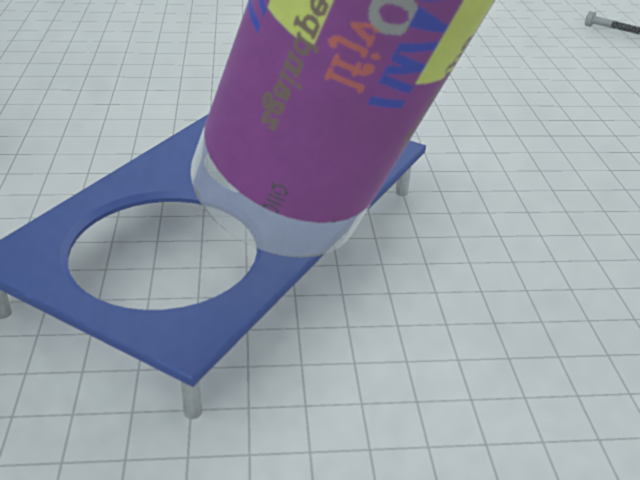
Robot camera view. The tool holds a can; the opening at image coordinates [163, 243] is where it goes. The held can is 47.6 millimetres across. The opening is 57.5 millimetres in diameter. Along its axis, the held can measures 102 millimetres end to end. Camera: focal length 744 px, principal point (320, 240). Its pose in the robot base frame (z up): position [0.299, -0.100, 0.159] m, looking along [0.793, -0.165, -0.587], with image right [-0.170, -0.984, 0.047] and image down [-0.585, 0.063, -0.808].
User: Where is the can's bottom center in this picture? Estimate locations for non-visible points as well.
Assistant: (274, 193)
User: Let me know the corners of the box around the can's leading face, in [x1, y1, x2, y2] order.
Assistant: [196, 138, 347, 255]
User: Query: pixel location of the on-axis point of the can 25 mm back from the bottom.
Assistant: (307, 125)
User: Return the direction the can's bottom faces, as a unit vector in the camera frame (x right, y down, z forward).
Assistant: [-0.36, 0.64, 0.68]
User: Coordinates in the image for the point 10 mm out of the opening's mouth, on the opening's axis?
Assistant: (161, 217)
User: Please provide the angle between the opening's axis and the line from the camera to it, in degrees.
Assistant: 54
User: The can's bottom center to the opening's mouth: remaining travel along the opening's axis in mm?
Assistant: 28 mm
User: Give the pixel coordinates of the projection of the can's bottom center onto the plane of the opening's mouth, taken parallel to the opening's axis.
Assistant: (273, 275)
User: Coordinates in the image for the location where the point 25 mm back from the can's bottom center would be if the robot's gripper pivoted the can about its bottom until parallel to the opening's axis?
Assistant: (275, 110)
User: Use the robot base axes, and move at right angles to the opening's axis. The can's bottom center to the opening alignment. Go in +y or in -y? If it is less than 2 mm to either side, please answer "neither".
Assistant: +y
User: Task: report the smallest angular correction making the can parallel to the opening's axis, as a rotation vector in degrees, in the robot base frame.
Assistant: [-17, 13, 0]
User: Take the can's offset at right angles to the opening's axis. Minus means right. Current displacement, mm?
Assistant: -32 mm
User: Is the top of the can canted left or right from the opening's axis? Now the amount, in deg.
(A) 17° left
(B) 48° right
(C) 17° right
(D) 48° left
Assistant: C
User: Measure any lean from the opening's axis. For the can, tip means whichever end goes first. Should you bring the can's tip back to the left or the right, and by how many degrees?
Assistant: The right, 17°
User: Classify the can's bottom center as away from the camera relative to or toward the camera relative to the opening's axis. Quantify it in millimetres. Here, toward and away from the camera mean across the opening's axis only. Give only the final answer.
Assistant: 18 mm toward
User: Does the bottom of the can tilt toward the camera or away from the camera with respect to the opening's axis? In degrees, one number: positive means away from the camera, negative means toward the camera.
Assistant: +13
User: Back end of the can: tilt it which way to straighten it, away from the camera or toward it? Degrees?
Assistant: Away from the camera, 13°
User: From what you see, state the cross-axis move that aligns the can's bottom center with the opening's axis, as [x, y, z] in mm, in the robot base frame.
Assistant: [19.2, 31.8, 0.0]
